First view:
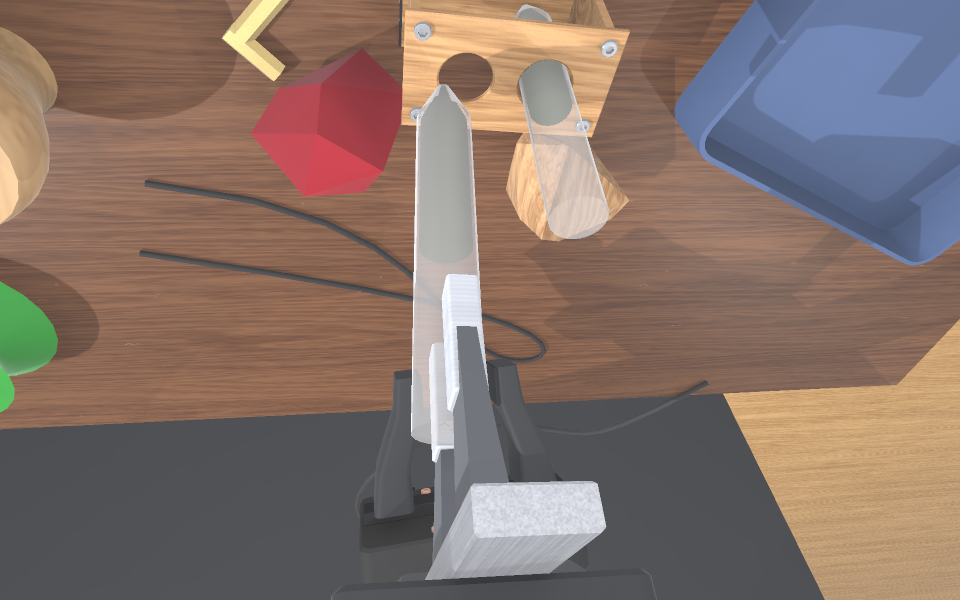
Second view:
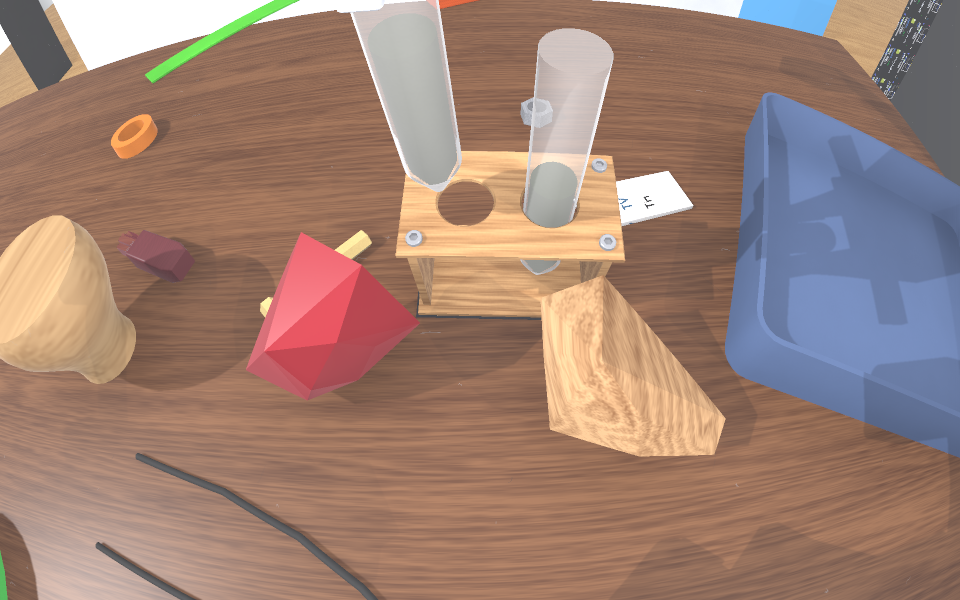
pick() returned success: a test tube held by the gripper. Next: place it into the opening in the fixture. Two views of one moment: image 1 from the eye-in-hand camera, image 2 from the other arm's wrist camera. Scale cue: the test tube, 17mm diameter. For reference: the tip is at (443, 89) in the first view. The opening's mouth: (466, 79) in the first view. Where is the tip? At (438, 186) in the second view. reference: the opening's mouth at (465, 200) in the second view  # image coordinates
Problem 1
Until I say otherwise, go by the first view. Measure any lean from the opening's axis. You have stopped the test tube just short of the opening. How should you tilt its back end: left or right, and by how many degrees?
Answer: Right, 2°
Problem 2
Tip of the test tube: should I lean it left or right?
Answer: Left.
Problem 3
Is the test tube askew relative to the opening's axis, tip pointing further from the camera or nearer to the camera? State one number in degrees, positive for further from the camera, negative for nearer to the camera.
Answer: -5
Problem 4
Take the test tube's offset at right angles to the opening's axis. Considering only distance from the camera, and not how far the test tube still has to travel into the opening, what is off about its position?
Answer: It is too close to the camera
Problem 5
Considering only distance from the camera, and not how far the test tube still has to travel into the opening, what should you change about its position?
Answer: Move it farther from the camera
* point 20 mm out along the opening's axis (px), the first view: (470, 116)
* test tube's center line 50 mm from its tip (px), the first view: (445, 208)
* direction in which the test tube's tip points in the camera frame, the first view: [-0.05, -0.86, 0.52]
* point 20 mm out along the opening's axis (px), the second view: (462, 162)
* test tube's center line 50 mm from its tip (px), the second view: (412, 78)
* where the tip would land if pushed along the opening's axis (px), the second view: (441, 199)
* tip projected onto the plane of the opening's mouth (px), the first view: (442, 76)
